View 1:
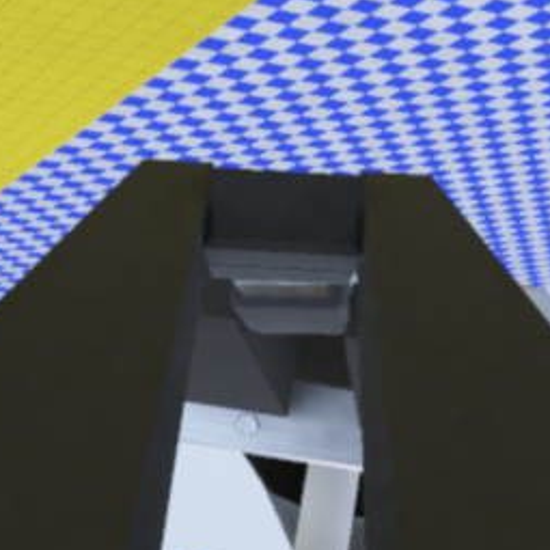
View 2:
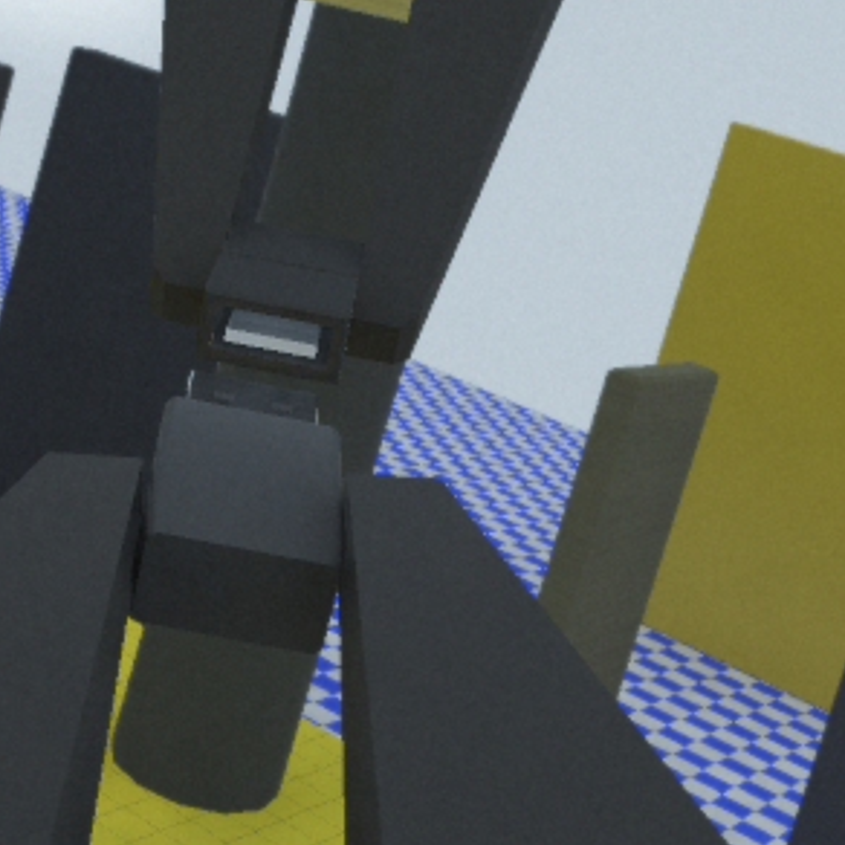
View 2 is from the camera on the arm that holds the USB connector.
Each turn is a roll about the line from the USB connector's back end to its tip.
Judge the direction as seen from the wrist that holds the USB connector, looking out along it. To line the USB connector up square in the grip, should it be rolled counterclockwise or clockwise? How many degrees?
Counterclockwise, 7°

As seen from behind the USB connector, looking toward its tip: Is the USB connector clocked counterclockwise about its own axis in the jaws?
No

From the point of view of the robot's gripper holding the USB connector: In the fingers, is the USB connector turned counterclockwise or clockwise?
Clockwise

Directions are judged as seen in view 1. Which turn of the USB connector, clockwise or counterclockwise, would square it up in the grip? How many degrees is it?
Clockwise, 7°
